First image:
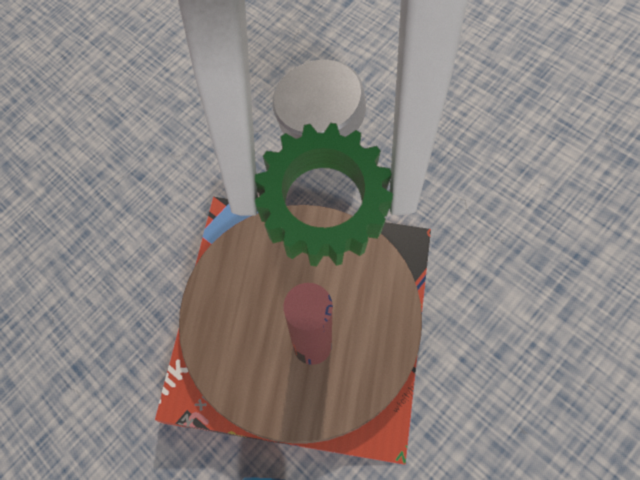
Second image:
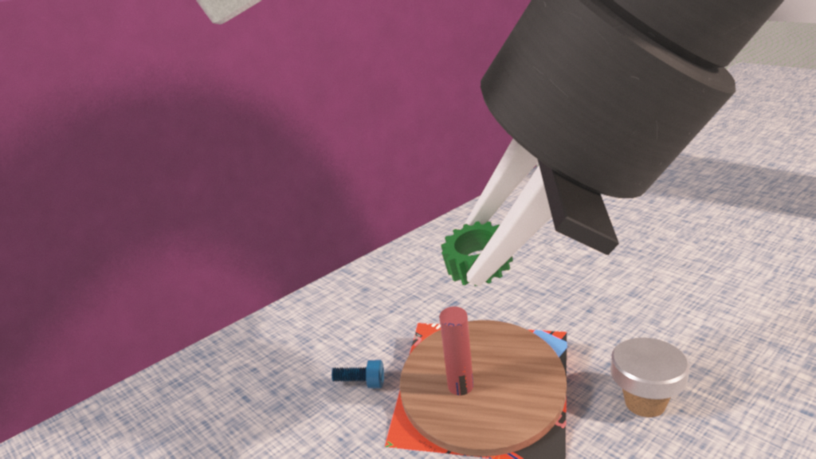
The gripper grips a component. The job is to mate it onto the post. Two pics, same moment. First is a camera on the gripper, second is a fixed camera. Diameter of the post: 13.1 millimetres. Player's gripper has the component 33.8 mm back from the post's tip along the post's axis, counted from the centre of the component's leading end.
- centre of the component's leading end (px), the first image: (323, 204)
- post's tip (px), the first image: (308, 306)
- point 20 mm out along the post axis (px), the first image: (305, 282)
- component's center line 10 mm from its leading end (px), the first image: (323, 189)
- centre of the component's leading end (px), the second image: (479, 263)
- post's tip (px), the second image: (453, 316)
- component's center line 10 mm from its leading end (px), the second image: (474, 245)
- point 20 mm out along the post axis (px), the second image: (449, 283)
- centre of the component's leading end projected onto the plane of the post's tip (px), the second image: (483, 320)
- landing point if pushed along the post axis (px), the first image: (324, 257)
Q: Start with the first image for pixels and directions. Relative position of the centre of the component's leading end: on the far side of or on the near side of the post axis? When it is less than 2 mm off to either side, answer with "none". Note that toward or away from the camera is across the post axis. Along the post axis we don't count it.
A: far side
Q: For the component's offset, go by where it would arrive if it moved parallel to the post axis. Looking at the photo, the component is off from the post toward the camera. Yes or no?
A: No
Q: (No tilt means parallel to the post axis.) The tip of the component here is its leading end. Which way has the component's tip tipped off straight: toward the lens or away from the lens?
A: Away from the lens, by 9°.
